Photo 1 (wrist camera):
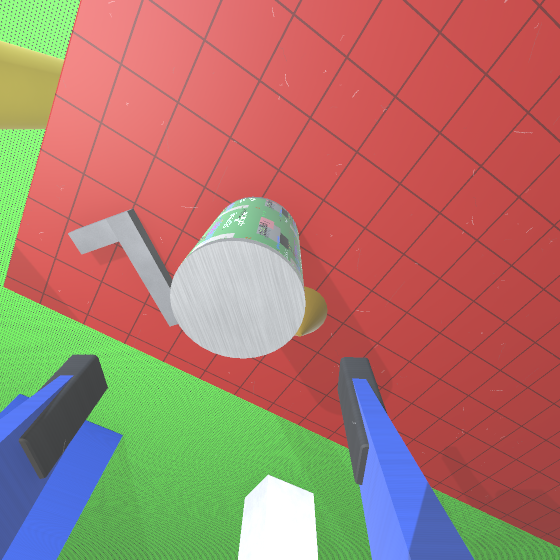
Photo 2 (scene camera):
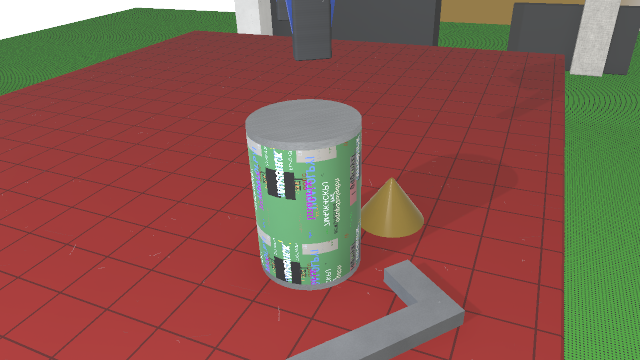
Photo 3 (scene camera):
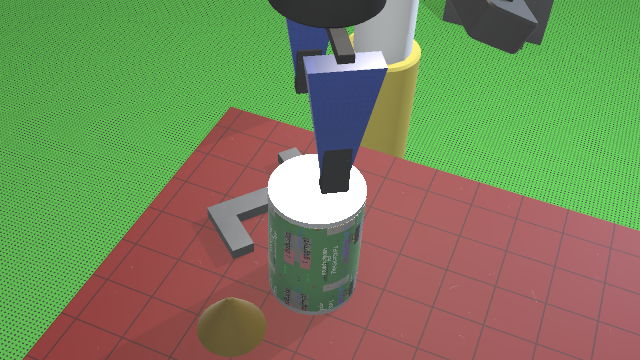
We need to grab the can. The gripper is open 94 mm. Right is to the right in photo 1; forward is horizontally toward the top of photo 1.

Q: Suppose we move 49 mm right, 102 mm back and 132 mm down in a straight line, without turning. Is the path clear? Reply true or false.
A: true
